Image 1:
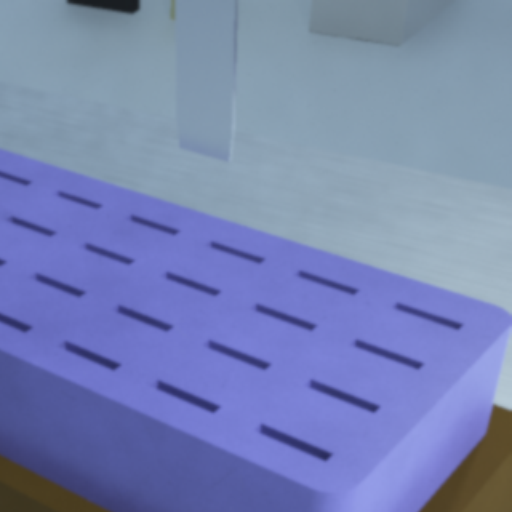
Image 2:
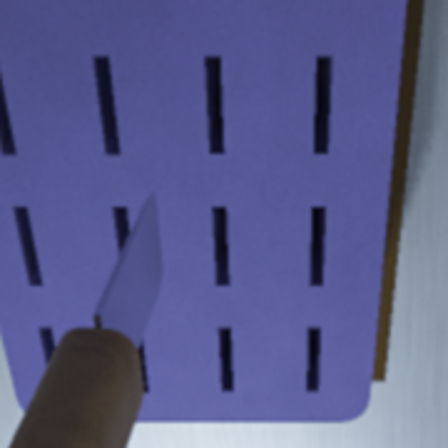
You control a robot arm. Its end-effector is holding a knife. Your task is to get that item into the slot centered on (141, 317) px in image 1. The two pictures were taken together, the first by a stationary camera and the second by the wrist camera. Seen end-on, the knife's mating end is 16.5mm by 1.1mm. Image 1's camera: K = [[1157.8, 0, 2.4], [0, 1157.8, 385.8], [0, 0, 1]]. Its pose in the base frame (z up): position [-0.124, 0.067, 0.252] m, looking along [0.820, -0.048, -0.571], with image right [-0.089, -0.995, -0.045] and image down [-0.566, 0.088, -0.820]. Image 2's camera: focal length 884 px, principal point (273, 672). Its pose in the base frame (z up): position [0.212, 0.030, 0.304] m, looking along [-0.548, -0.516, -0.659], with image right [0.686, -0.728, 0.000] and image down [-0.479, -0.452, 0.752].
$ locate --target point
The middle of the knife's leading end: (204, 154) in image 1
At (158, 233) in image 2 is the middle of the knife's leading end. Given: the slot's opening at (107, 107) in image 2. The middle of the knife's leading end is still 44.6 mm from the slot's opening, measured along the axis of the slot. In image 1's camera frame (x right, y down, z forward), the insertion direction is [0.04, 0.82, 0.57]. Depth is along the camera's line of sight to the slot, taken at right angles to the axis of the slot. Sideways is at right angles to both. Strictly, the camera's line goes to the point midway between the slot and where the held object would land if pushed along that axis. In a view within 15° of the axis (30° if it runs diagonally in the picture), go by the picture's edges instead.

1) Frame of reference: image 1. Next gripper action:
Tilt the knife's tail end 2.7 degrees to the right and 4.0 degrees further from the camera, pivoting on its tip. Shift the knife 14.5 mm to the left and 7.3 mm nearer to the camera. Then push it straight in.
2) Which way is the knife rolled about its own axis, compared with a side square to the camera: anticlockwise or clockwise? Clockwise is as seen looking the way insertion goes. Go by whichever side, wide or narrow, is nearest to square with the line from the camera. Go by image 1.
Clockwise
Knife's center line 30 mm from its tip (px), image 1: (205, 40)
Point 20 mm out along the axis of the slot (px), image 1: (143, 252)
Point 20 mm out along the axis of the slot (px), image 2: (94, 140)
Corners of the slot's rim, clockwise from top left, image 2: (92, 55), (109, 55), (121, 155), (105, 155)
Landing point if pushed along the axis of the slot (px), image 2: (175, 148)
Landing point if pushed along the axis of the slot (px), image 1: (196, 305)
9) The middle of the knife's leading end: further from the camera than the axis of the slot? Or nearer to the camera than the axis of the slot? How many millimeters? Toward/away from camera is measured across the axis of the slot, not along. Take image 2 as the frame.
Further, 1.8 mm
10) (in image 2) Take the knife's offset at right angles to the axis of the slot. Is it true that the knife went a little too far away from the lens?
Yes
